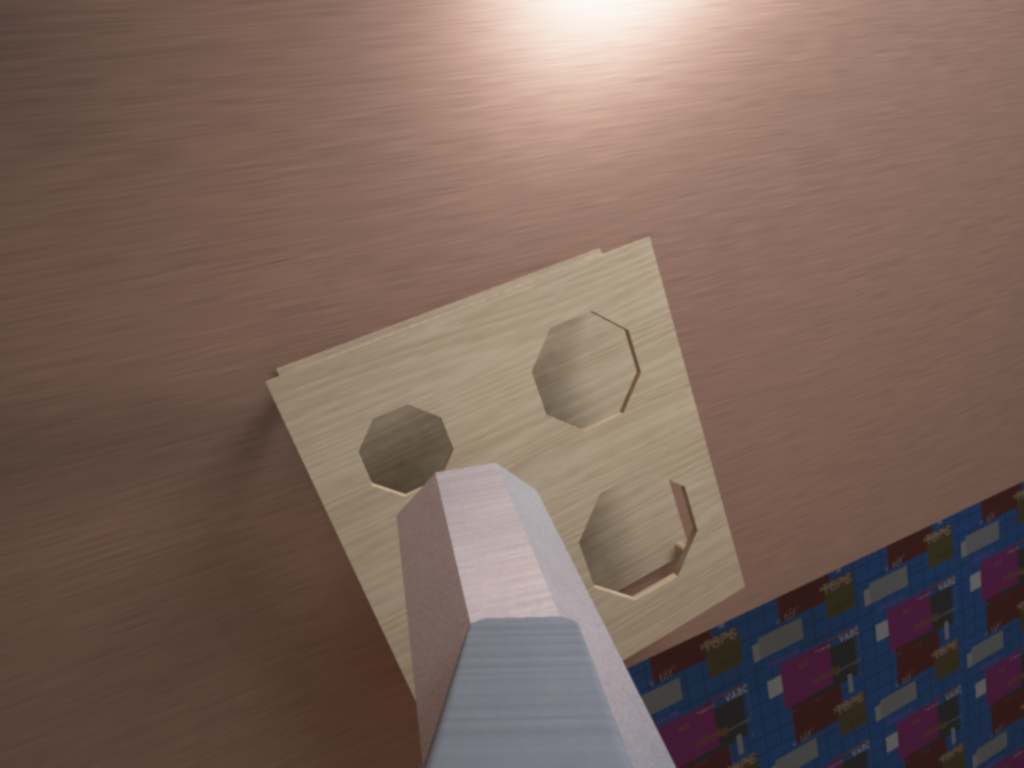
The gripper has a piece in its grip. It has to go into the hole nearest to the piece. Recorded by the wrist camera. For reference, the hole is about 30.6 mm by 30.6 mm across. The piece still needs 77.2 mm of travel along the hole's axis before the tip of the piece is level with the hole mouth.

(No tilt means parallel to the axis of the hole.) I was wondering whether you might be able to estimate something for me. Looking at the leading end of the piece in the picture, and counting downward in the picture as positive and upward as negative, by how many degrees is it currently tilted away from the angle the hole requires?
-17°
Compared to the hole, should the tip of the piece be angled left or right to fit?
Left.
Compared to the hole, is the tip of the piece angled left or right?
Right.
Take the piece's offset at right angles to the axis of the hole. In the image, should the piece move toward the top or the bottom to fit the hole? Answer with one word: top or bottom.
bottom
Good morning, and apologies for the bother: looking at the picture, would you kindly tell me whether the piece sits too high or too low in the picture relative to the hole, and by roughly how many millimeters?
Too high, by 1.8 mm
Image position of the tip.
[470, 525]
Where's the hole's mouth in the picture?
[407, 451]
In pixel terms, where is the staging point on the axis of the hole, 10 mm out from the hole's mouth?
[411, 458]
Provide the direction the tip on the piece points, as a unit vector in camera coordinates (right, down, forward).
[-0.25, -0.41, 0.88]
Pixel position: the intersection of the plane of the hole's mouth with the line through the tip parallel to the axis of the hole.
[415, 445]
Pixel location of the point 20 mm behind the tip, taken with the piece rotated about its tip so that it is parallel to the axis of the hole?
[496, 565]
